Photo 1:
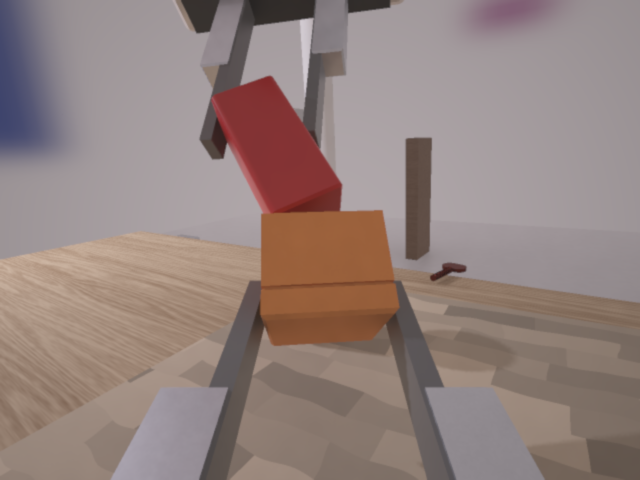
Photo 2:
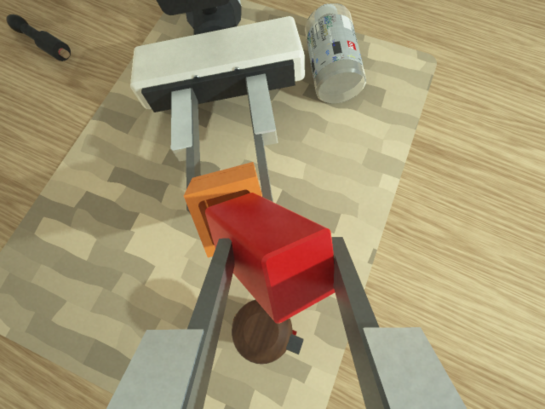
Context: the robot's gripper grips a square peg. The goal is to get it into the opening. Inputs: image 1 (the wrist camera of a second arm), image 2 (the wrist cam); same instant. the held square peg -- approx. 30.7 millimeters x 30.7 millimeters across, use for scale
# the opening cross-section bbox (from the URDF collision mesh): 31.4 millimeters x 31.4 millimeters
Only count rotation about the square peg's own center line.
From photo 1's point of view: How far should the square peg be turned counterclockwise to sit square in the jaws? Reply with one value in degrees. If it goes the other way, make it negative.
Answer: 10.3

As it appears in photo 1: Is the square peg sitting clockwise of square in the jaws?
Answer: yes

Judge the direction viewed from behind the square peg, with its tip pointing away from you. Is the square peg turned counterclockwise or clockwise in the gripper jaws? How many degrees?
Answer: counterclockwise, 10.3°
